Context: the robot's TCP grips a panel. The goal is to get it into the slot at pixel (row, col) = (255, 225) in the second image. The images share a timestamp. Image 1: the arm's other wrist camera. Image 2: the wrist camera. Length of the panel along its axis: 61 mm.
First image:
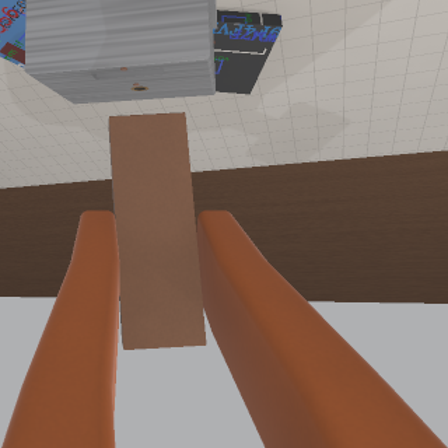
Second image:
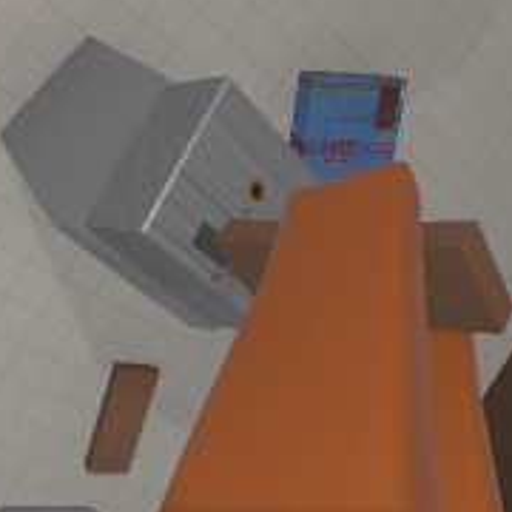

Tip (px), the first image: [145, 116]
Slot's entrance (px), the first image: [128, 74]
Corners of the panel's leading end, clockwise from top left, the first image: [109, 116], [185, 112], [181, 116], [108, 120]
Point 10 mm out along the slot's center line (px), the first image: [128, 106]
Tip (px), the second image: [244, 264]
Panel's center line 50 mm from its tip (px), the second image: [437, 277]
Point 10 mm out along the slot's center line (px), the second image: [254, 258]
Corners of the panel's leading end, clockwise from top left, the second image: [228, 219], [274, 287], [259, 307], [211, 238]
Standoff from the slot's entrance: 14 mm
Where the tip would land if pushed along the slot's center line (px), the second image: [202, 259]
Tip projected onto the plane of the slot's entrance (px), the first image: [144, 68]
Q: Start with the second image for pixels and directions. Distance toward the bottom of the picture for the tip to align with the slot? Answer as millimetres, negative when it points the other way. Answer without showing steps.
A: -2
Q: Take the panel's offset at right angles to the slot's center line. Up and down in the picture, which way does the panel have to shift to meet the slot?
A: Up
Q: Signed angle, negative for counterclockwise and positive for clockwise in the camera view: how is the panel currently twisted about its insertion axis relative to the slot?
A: 16°
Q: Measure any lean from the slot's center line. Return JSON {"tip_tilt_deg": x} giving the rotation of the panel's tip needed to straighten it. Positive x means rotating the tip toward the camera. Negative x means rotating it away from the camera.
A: {"tip_tilt_deg": 3}
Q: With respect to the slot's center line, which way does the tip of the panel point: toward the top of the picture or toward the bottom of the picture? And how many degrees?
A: Down, 1 degree
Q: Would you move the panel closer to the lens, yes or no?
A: No
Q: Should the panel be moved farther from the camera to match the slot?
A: Yes
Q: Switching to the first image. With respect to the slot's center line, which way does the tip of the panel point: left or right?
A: Left
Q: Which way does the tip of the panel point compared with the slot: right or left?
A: Left
